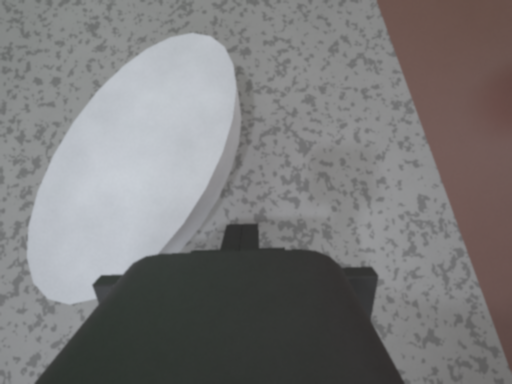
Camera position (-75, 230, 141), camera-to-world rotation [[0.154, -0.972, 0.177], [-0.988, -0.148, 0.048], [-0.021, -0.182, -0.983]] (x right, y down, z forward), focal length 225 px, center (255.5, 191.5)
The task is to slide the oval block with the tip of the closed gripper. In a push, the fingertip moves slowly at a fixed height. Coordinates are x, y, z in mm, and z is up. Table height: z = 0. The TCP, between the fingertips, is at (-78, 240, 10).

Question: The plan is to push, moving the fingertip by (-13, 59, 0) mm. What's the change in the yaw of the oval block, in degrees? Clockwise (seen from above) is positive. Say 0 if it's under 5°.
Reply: 23
